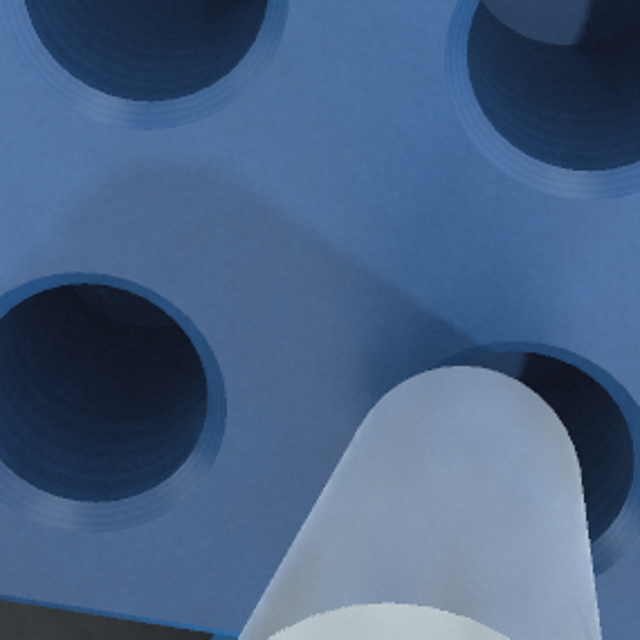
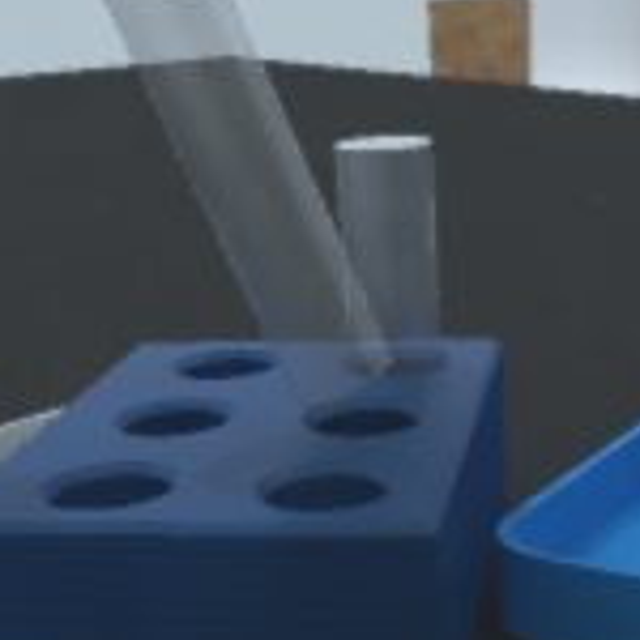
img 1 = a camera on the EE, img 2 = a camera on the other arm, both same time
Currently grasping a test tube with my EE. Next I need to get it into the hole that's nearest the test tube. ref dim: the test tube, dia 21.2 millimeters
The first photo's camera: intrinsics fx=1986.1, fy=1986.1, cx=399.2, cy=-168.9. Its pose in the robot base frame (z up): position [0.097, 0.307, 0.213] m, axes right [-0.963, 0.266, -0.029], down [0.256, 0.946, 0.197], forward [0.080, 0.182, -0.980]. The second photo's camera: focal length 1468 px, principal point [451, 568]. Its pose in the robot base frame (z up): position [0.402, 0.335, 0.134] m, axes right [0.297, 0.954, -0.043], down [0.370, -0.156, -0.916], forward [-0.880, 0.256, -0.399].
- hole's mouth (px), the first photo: [516, 472]
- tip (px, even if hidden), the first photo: [463, 486]
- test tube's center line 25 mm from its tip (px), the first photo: [451, 545]
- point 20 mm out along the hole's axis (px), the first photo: [523, 594]
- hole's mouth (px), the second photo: [365, 416]
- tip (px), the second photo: [345, 384]
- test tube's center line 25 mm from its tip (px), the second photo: [293, 271]
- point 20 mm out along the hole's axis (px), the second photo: [358, 321]
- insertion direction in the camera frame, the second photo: [0.04, 0.92, 0.40]
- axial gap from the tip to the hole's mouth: 9 mm
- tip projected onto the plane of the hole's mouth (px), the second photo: [348, 424]
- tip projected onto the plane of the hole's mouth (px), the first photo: [462, 438]
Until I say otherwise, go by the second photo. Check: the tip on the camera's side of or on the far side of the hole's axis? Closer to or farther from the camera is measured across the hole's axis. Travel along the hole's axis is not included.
camera's side
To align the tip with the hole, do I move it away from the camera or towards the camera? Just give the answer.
away
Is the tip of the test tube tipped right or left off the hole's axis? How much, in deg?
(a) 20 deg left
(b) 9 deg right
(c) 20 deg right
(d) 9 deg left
c
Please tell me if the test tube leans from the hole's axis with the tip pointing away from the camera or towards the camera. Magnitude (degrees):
1 deg away
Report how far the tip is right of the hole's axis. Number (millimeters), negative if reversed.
-4
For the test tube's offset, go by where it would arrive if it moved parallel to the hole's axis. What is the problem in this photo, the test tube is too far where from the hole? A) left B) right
A
